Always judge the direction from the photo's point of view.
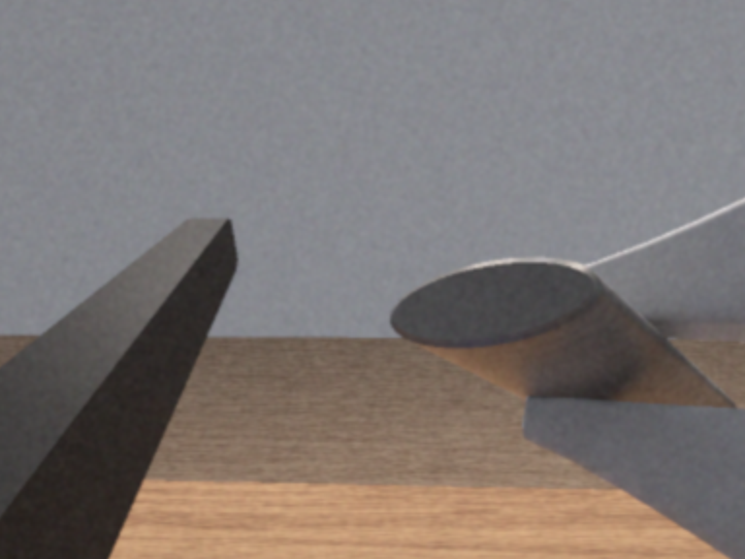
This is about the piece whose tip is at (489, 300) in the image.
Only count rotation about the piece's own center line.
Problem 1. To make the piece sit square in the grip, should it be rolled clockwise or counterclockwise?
Clockwise
